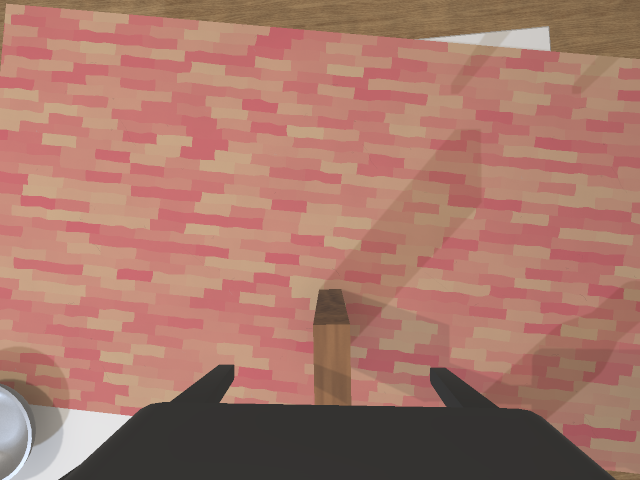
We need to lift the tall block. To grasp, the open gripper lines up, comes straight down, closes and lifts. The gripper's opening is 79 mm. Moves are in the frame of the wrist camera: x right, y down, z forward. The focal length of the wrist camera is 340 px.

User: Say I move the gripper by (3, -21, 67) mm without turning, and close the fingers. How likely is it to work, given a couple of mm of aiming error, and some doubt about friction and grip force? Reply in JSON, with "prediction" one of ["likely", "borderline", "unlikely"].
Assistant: {"prediction": "unlikely"}

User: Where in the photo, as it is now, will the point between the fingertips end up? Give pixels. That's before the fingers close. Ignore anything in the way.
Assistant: (333, 294)

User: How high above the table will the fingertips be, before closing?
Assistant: 78 mm

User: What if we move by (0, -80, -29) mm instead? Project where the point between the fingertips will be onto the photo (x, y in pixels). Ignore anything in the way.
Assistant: (334, 158)

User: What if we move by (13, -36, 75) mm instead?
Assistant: (347, 268)

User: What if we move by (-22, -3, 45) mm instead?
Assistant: (288, 335)

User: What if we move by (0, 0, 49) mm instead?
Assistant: (328, 337)
